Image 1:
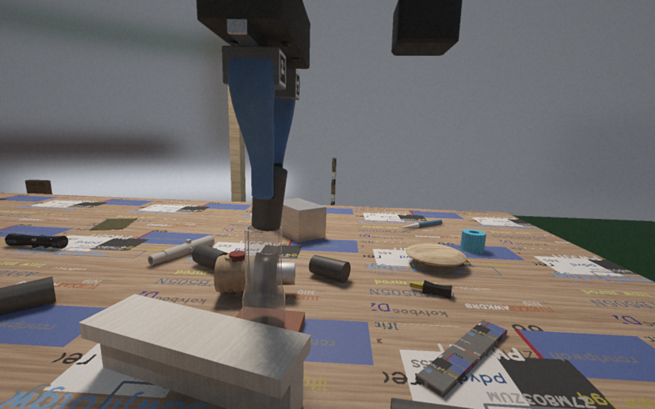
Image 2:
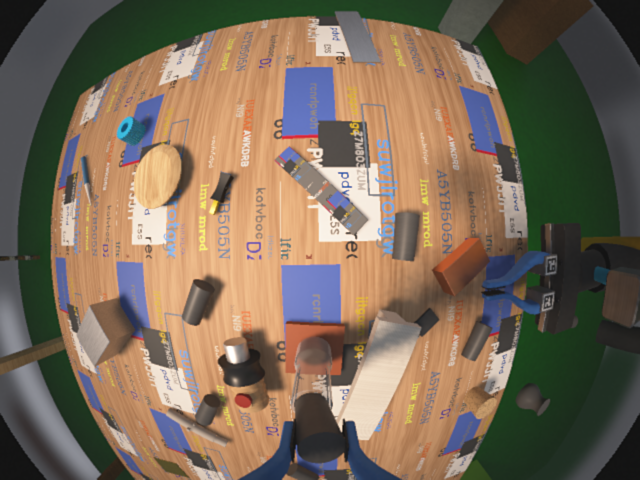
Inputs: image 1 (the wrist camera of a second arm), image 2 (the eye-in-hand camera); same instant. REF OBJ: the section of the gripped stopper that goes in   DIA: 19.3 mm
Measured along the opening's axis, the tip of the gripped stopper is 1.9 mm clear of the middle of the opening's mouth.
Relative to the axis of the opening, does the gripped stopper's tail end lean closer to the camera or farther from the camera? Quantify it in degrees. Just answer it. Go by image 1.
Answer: closer, 10°

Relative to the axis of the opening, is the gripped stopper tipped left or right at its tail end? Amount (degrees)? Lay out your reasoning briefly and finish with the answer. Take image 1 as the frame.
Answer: Tip at x=266, y=224
10 mm back along its center line: x=267, y=210
If it were straight, that would be at x=265, y=209
The difference has a component of 1.3 px right
At about 1.61 px/mm, that's 1.3 / 1.61 = 0.8 mm
Its tail end leans asin(0.8 / 10) = 5° that way, so its tip points left
Final answer: right, 5°

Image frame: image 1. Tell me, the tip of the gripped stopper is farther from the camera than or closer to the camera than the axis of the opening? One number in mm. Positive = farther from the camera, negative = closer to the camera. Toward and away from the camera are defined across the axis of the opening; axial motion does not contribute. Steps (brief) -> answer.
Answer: Image 1: tip at x=266, y=224, opening at x=263, y=227
Image 2: tip at x=311, y=405, opening at x=311, y=405
Let g be the gap along the axis, d the offset away from image 1's camera, and s the offset to the right in image 1
s ≈ 1.7 mm
In image 1 it looks 1.7 mm out along the axis: 0.96 g + 0.28 d = 1.7
In image 2 it looks -0.1 mm across the axis (right is positive): -0.96 d - 0.3 s = -0.1
Solving: g = 1.9 mm, d = -0.4 mm
Final answer: -0.4

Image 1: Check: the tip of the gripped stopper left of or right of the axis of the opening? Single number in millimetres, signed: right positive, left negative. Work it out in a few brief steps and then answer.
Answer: Tip at x=266, y=224, opening at x=263, y=227
Gap along the axis ≈ 1.9 mm
Pushed straight in, it lands at x=266, y=227
Its miss has a component of 2.8 px right
Scale that way ≈ 1.59 px/mm
Offset = 2.8 / 1.59 = 1.8 mm
Final answer: 1.8
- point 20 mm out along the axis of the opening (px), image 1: x=263, y=196
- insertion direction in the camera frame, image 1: [-0.03, 0.98, 0.21]
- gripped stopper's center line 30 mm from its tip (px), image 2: x=319, y=439
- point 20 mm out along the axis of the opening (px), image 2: x=310, y=430
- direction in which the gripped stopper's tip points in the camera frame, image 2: [-0.15, 0.14, 0.98]
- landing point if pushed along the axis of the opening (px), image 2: x=311, y=403
